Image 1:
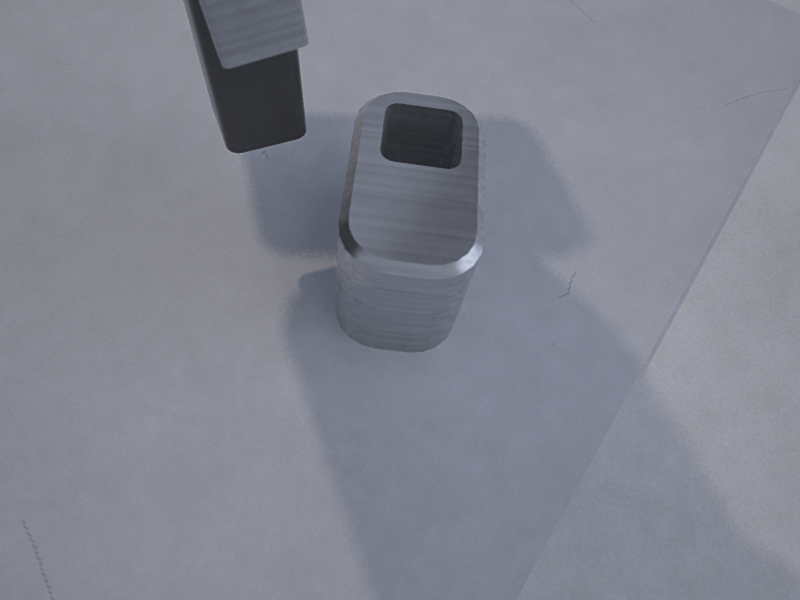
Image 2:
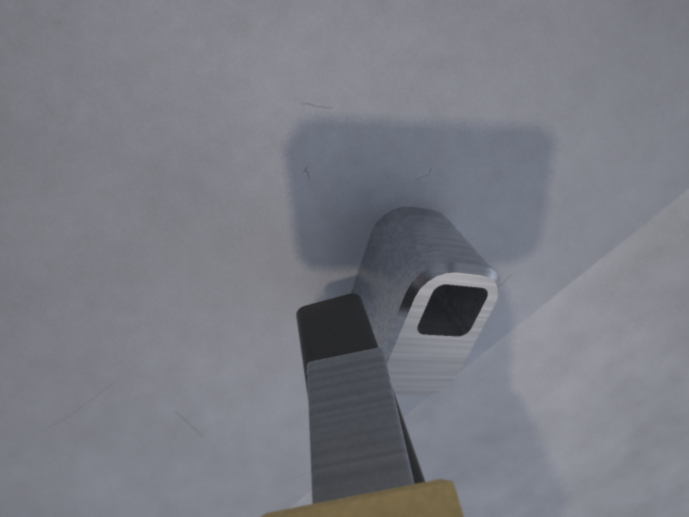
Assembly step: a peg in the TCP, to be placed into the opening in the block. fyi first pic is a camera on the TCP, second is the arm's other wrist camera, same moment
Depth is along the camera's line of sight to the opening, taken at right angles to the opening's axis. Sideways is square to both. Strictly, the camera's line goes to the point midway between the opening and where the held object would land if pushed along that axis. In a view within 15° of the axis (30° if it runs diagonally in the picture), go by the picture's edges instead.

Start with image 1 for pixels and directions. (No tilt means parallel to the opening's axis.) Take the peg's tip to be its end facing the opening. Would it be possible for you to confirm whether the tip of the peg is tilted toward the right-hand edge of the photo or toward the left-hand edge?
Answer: It is tilted toward the right-hand edge.
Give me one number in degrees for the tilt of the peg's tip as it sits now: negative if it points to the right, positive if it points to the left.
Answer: -3.3°
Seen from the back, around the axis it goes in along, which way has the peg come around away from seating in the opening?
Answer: Counterclockwise
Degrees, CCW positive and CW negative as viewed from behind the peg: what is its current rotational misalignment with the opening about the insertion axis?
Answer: 26.4°
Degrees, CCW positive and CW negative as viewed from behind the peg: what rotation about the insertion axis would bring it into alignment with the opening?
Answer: -26.4°
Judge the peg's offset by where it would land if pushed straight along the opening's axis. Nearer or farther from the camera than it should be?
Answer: nearer
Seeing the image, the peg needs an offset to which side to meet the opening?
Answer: The right
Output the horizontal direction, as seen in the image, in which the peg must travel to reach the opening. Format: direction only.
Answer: right
